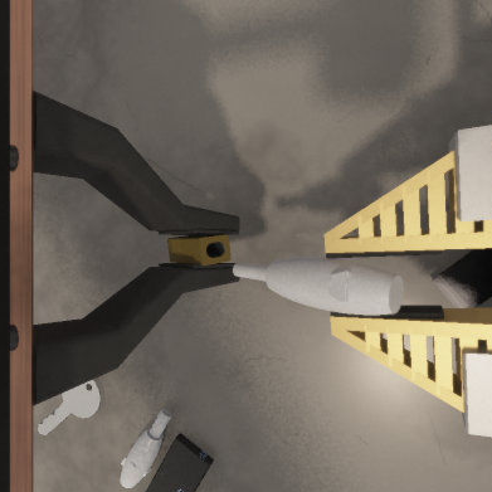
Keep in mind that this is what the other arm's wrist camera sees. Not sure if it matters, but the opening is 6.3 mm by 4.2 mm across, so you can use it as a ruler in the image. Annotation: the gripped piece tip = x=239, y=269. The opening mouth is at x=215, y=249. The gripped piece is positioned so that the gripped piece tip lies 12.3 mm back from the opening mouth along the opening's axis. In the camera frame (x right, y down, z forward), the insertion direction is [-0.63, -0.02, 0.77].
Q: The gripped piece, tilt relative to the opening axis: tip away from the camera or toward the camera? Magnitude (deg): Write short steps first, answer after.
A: Tip at x=239, y=269
30 mm back along its center line: x=331, y=284
If it were straight, that would be at x=316, y=278
The difference has a component of 17.5 px away from the camera
At about 2.95 px/mm, that's 17.5 / 2.95 = 5.9 mm
Its back end leans asin(5.9 / 30) = 11° that way, so its tip points toward the camera
So: toward, 11°
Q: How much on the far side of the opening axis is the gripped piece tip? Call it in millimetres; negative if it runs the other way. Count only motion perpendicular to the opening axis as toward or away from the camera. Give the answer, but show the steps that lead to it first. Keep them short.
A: Tip at x=239, y=269, opening at x=215, y=249
Gap along the axis ≈ 12.3 mm
Pushed straight in, it lands at x=217, y=267
Its miss has a component of 3.1 px away from the camera
Scale that way ≈ 2.77 px/mm
Offset = 3.1 / 2.77 = 1.1 mm
So: 1.1
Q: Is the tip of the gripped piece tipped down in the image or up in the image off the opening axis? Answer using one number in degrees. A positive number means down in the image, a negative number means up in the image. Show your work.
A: Tip at x=239, y=269
30 mm back along its center line: x=331, y=284
If it were straight, that would be at x=316, y=278
The difference has a component of 5.3 px down in the image
At about 4.37 px/mm, that's 5.3 / 4.37 = 1.2 mm
Its back end leans asin(1.2 / 30) = 2° that way, so its tip points up in the image
So: -2
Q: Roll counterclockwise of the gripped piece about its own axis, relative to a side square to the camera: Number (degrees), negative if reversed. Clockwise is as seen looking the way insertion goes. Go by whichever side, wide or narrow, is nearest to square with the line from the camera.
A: 1
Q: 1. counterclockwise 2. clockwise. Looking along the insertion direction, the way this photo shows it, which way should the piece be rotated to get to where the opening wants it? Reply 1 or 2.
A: 1
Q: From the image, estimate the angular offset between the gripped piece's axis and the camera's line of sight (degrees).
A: 46°
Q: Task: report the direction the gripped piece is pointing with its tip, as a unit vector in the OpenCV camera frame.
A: [-0.77, -0.08, 0.63]
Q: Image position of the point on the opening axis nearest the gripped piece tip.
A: x=238, y=250
